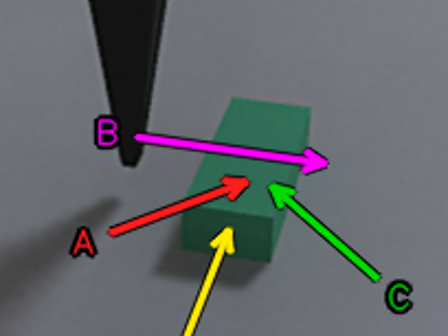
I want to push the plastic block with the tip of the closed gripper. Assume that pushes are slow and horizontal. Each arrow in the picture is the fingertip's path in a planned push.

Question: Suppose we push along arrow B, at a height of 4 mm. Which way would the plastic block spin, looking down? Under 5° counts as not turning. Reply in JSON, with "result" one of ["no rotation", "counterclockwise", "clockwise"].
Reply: {"result": "clockwise"}
